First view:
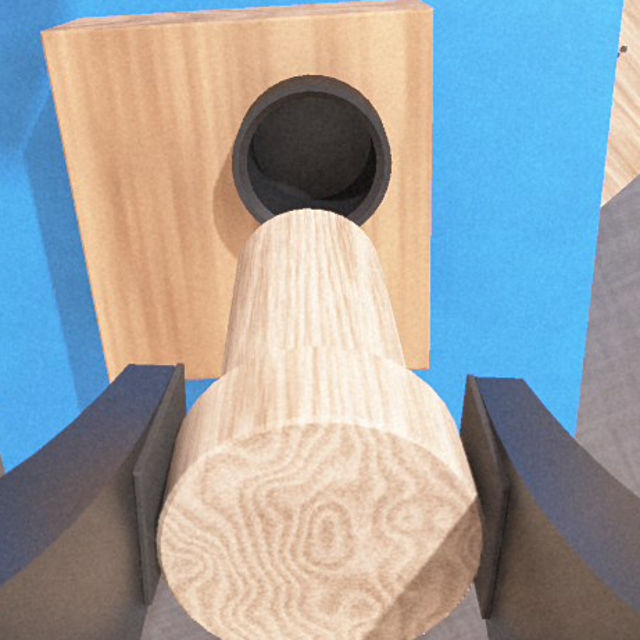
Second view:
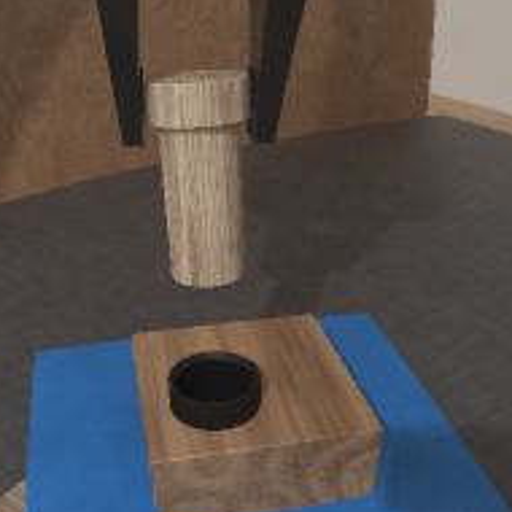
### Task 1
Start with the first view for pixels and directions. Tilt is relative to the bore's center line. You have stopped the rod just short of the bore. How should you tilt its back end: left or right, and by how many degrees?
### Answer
Left, 2°
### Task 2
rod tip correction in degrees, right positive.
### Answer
2
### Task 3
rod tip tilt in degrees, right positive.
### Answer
-2
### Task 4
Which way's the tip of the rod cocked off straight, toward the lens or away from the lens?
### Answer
Toward
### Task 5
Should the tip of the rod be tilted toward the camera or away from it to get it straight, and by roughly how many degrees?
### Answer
Away from the camera, 2°
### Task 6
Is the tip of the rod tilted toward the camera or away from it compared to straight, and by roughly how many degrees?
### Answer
Toward the camera, 2°
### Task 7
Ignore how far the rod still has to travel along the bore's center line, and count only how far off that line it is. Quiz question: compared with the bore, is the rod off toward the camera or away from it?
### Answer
Away from it
